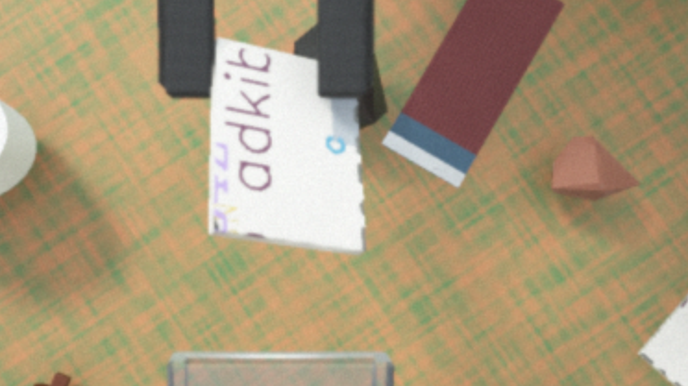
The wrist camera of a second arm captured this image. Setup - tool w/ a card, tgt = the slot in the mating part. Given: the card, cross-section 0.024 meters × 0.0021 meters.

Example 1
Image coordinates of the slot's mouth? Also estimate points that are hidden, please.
[280, 359]

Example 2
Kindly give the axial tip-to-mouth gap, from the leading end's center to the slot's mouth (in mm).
15.0

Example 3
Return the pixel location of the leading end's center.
[289, 243]

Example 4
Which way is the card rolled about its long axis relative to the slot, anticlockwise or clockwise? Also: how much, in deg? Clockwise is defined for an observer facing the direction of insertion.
22.5° anticlockwise

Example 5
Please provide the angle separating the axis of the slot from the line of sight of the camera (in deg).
75.5

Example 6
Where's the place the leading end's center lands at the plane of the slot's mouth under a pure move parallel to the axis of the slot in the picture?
[289, 345]

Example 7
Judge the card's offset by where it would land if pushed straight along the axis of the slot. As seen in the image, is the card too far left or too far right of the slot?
Too far right

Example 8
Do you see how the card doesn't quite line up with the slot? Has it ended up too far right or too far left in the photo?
It's ended up too far right.

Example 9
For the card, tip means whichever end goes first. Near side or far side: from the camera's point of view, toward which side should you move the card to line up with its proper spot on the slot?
Near side

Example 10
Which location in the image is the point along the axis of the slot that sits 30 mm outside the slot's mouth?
[280, 137]

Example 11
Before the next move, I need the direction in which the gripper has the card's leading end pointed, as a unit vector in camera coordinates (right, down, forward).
[0.01, 0.93, -0.37]

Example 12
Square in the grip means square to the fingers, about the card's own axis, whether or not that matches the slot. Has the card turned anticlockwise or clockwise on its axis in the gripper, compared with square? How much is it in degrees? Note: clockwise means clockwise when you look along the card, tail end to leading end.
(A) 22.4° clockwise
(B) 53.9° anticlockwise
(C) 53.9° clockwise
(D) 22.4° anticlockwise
D

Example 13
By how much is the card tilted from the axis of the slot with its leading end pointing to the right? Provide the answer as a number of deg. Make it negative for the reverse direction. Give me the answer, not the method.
+1.1

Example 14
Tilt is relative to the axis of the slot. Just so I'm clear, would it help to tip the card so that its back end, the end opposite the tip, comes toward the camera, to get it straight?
Yes

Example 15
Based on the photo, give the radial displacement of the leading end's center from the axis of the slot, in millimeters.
8.2
